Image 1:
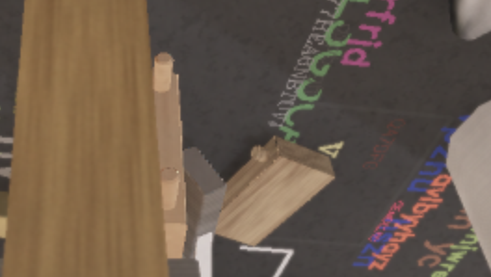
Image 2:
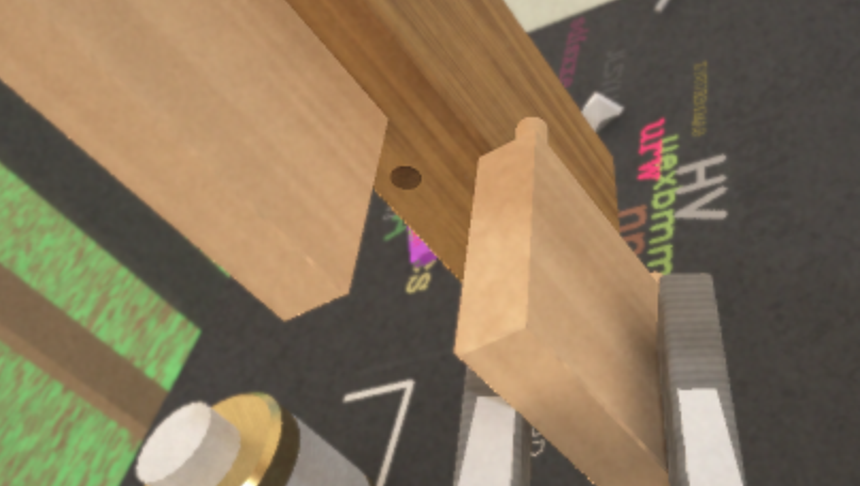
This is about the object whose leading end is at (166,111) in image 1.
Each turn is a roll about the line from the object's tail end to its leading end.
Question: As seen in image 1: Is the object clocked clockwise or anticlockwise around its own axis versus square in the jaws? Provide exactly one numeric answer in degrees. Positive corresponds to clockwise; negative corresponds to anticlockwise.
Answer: +29.6
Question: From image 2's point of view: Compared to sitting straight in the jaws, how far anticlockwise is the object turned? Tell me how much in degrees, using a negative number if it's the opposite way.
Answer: +29.6
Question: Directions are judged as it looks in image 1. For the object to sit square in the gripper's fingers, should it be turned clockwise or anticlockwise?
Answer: anticlockwise
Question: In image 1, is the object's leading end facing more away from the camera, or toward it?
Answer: toward
